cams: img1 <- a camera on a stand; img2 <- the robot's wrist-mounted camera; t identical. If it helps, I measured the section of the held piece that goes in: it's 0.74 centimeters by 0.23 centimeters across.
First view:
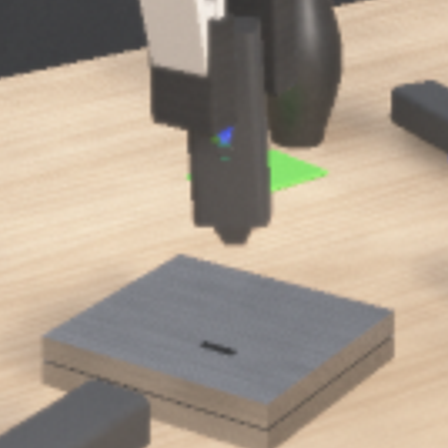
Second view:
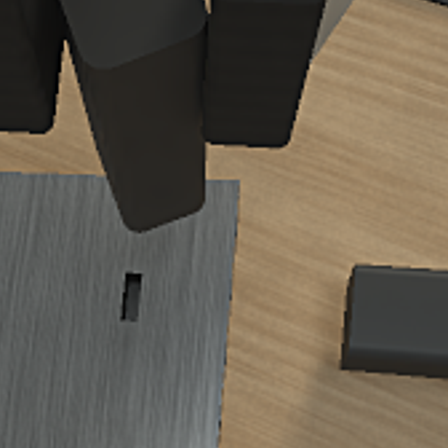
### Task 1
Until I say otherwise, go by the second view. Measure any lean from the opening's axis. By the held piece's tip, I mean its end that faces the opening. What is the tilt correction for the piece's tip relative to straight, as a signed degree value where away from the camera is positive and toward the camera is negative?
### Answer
-4°
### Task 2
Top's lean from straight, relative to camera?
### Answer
4° toward the camera.
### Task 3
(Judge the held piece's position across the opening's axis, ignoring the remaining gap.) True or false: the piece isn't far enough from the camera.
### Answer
False
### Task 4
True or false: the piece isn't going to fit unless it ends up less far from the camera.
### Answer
True
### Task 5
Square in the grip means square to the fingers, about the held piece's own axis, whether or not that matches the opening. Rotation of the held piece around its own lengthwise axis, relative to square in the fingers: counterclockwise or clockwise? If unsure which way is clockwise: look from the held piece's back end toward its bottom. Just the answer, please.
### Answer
Counterclockwise
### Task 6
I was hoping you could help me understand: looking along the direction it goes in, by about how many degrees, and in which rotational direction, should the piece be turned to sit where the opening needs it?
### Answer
25° clockwise
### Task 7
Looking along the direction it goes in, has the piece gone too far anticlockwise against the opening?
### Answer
Yes
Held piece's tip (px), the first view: (234, 244)
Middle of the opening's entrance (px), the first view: (217, 348)
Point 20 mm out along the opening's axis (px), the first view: (218, 253)
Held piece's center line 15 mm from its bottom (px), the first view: (229, 170)
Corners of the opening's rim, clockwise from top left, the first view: (197, 346), (204, 341), (238, 351), (231, 355)
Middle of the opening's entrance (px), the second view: (131, 296)
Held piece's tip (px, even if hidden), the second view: (152, 186)
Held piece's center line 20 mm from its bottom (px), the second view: (141, 114)
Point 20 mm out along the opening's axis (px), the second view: (114, 249)
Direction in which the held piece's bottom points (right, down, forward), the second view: [0.10, 0.13, 0.99]
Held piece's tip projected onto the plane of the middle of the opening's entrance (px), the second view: (166, 257)
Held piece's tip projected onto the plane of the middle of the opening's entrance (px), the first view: (234, 366)
